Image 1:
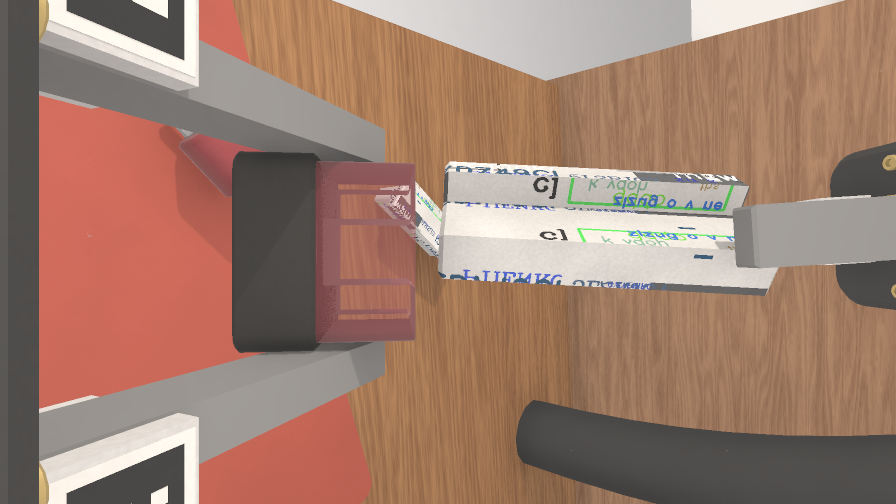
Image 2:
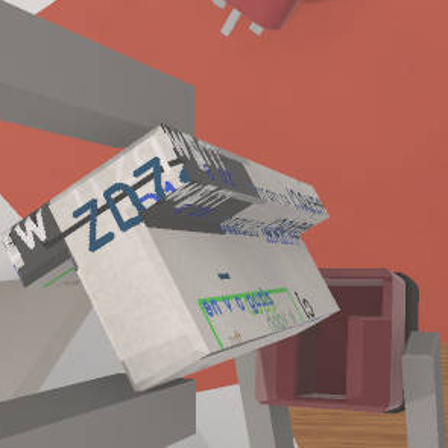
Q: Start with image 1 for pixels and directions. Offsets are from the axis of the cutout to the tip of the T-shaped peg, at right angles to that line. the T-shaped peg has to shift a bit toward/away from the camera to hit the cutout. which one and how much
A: toward, 17 mm
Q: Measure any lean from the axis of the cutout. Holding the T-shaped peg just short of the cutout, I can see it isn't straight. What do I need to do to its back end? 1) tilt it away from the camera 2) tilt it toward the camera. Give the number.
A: 1
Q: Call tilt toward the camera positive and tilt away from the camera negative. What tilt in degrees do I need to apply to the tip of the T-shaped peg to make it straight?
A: +8°
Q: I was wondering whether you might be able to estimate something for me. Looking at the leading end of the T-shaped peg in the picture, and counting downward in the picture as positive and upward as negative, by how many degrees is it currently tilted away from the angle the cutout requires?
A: -3°
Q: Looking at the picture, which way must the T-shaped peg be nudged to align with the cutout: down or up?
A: Down
